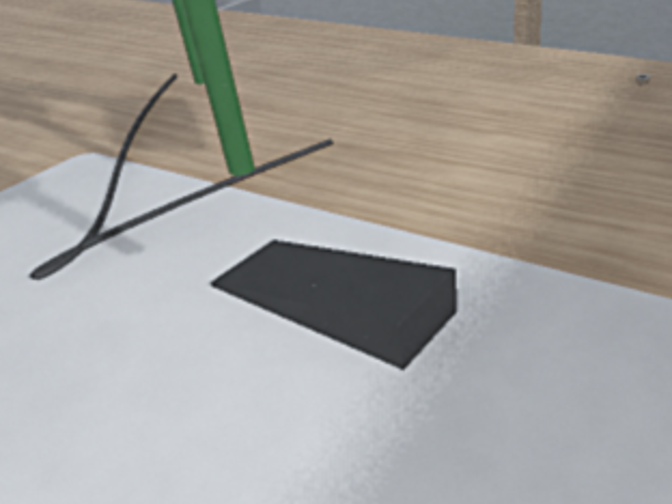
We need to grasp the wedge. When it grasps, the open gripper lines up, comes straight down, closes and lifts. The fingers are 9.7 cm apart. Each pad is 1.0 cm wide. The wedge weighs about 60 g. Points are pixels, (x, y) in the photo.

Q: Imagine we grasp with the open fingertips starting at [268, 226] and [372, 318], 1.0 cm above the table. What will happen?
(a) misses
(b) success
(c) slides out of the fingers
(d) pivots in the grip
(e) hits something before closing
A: e
